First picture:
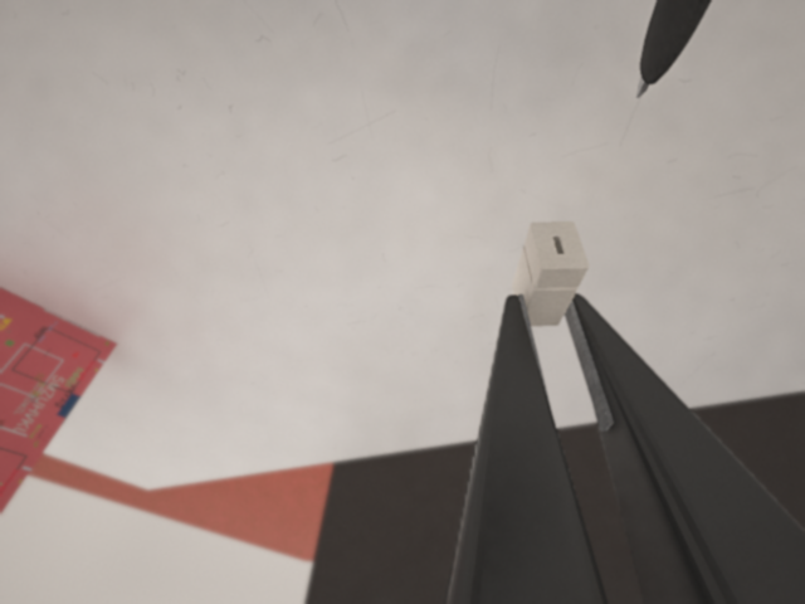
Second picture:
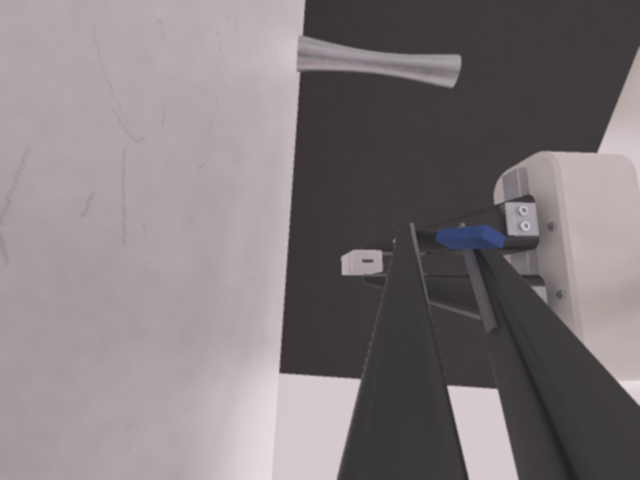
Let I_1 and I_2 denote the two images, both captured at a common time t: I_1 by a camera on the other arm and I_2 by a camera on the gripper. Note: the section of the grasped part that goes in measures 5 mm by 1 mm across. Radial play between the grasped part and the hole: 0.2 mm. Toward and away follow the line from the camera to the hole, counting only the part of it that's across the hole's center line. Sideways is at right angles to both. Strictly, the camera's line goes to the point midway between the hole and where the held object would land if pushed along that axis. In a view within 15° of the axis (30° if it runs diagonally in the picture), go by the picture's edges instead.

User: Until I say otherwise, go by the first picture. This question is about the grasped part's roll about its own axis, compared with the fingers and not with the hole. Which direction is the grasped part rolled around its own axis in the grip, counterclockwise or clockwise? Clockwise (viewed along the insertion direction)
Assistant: Clockwise

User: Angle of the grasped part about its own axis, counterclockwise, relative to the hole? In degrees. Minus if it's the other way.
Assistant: -18

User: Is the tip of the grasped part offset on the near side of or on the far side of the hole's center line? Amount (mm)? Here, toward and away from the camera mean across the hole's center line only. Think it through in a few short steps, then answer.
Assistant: The first picture: leading end at [638, 92], hole at [558, 244]
The second picture: leading end at [394, 242], hole at [367, 260]
Let g be the gap along the axis, d the offset away from the first picture's camera, and s the offset to the right in the first picture
s ≈ 2.6 mm
In the first picture it looks 25.3 mm out along the axis: 0.73 g + 0.69 d - 0.01 s = 25.3
In the second picture it looks 11.8 mm out along the axis: 0.33 g - 0.64 d + 0.7 s = 11.8
Solving: g = 33.2 mm, d = 1.5 mm
Answer: Far side, 1.5 mm

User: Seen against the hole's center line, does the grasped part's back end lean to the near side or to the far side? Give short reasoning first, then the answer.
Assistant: If it were straight, the grasped part would be seen about 65° from end-on
It's seen about 48° from end-on
Its back end leans 65 - 48 = 17° to the near side, so its leading end points to the far side
Answer: Near side
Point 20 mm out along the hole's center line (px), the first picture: [589, 167]
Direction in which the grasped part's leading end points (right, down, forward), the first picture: [0.15, 0.33, 0.93]
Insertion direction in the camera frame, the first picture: [0.03, 0.57, 0.82]
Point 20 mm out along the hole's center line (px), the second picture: [382, 255]
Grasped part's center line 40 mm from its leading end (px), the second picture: [491, 236]
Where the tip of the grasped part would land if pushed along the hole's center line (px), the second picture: [367, 254]
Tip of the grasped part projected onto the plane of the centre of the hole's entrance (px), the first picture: [572, 243]

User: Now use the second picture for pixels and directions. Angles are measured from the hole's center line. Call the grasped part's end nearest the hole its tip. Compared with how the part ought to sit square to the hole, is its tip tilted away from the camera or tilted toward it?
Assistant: Toward it
